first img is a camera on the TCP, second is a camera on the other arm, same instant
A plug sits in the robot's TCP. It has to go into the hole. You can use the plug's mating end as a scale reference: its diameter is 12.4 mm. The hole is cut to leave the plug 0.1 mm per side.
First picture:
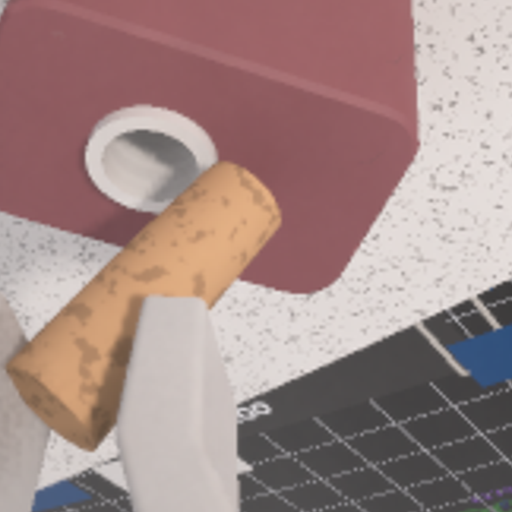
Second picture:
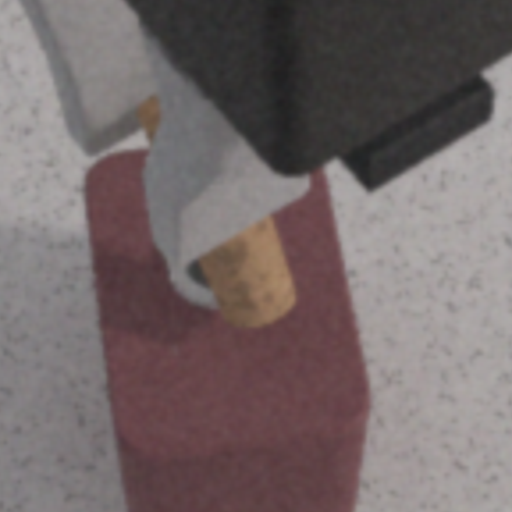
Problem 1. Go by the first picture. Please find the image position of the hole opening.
(150, 167)
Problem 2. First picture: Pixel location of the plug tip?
(243, 198)
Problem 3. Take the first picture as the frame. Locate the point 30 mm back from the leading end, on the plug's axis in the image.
(82, 372)
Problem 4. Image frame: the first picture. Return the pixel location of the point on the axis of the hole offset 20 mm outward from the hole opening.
(123, 291)
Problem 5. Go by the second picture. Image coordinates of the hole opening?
(221, 255)
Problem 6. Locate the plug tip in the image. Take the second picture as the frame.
(259, 304)
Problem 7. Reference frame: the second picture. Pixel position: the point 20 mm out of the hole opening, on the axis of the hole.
(220, 185)
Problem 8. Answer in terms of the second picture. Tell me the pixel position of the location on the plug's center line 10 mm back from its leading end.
(238, 250)
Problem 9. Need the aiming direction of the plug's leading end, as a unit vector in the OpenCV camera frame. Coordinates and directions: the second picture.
[0.30, 0.79, 0.54]
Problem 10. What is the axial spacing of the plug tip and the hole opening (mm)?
4 mm
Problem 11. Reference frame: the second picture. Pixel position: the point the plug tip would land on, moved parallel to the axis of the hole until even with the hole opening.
(259, 318)
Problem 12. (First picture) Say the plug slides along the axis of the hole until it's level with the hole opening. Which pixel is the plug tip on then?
(246, 172)
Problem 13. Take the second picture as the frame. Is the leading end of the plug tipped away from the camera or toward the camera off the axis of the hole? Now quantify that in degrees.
Toward, 27°
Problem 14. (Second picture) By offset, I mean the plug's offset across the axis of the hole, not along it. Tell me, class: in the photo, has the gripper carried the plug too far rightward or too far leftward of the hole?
It has carried it too far rightward.
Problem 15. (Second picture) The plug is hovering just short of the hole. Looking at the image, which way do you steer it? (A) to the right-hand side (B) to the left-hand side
B
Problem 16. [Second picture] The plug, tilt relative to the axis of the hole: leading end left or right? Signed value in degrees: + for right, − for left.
17
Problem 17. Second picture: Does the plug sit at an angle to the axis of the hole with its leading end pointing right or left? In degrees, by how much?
Right, 17°
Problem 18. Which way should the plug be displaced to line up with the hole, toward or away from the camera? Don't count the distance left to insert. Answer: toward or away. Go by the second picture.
away
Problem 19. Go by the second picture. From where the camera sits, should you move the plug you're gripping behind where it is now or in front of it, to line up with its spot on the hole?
Behind
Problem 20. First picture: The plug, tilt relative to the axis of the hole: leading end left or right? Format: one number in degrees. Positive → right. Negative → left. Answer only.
30
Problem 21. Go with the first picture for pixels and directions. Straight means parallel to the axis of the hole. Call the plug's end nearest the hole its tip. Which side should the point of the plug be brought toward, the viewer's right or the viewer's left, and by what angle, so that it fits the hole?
The viewer's left, 30°
